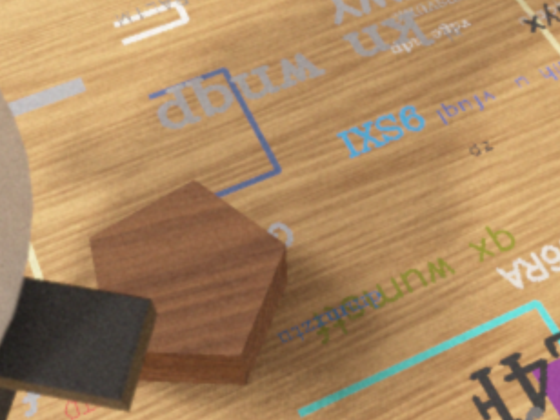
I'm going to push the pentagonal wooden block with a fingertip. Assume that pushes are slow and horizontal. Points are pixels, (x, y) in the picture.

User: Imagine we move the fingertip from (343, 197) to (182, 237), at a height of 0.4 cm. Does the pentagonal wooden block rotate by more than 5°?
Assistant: Yes.

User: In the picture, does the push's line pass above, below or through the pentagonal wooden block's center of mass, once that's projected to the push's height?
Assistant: Above it
